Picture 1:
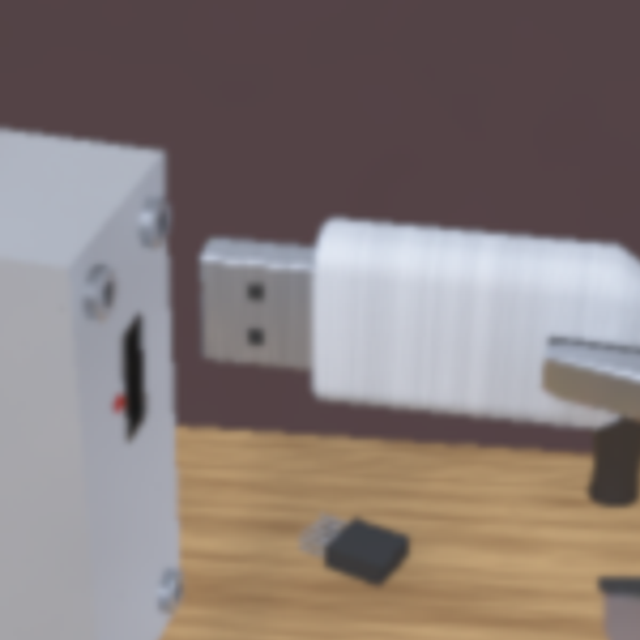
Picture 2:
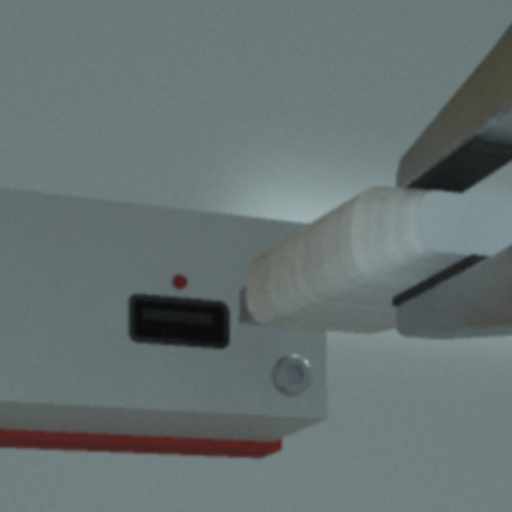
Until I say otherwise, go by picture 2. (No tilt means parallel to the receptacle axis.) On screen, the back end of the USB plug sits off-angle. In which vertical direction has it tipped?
Down

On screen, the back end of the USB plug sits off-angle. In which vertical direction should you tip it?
Up

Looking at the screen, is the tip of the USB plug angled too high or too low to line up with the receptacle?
Too high

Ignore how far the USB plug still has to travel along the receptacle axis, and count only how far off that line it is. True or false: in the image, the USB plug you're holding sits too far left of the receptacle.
False
